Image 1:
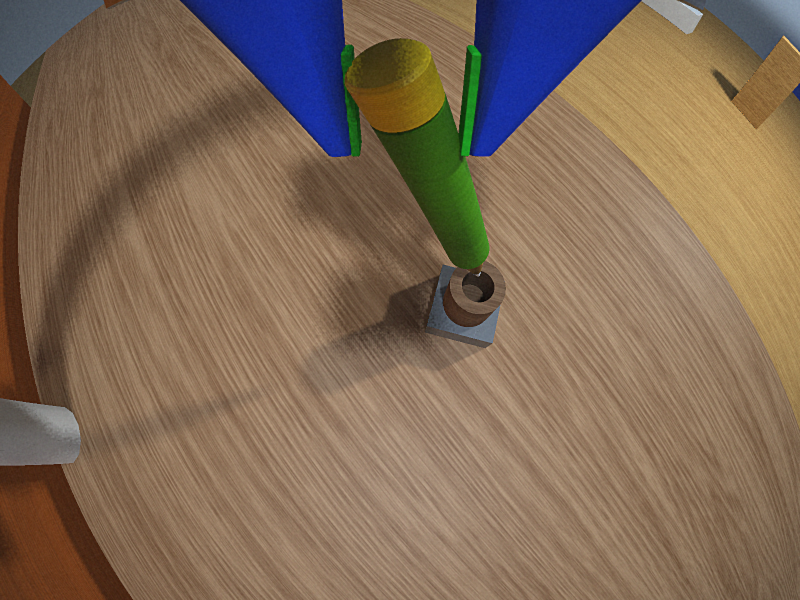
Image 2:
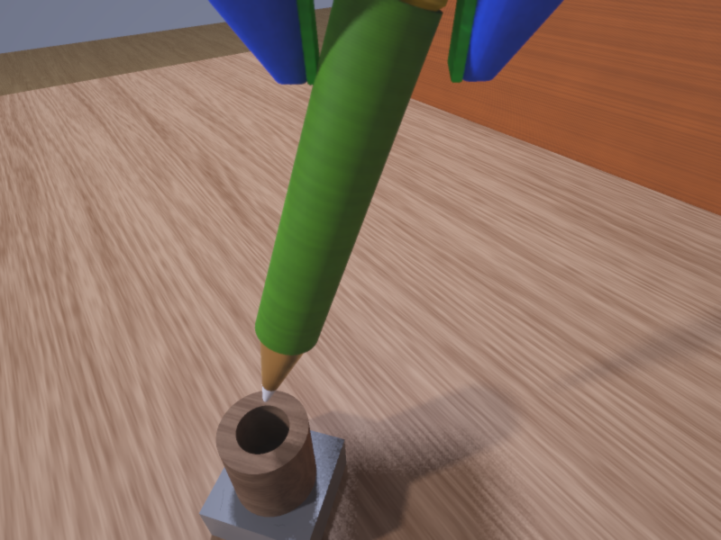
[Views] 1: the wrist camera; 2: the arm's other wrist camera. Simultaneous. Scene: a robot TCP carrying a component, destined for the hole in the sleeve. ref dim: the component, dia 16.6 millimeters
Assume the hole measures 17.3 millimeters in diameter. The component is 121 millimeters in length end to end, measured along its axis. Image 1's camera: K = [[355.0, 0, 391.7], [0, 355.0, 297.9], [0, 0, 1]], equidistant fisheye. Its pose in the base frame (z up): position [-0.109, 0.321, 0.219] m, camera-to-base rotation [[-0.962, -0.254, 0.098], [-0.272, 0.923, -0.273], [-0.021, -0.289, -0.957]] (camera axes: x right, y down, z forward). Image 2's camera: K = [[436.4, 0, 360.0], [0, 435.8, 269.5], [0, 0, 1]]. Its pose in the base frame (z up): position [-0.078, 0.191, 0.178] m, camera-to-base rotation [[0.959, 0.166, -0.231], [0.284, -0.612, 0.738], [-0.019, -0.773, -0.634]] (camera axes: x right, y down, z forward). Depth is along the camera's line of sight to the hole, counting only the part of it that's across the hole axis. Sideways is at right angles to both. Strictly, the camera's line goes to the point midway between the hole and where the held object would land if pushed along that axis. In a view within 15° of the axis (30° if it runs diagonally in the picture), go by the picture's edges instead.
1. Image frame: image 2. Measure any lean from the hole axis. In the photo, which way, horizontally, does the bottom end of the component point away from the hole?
Left
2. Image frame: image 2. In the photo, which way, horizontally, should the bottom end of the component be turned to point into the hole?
Right
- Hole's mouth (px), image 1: (478, 286)
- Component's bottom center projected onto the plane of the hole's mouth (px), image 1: (471, 286)
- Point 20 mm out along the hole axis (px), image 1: (487, 272)
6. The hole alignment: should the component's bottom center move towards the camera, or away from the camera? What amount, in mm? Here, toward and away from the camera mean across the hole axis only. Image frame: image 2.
1.4 mm away
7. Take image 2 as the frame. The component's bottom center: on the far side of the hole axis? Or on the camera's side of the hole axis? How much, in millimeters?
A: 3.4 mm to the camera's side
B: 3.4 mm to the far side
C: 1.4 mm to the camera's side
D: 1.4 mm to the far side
C
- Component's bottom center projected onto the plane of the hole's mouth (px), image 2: (273, 428)
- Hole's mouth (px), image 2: (262, 428)
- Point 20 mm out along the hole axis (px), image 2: (251, 392)
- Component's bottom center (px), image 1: (478, 274)
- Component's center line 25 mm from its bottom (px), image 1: (470, 255)
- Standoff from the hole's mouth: 16.3 mm
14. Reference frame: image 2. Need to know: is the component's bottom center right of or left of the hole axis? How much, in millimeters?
3.2 mm right
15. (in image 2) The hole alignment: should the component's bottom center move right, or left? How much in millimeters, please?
3.2 mm left
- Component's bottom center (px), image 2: (265, 399)
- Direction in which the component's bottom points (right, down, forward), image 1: [0.34, 0.26, 0.90]
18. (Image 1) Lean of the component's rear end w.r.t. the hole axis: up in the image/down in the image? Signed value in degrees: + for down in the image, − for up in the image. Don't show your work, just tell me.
1
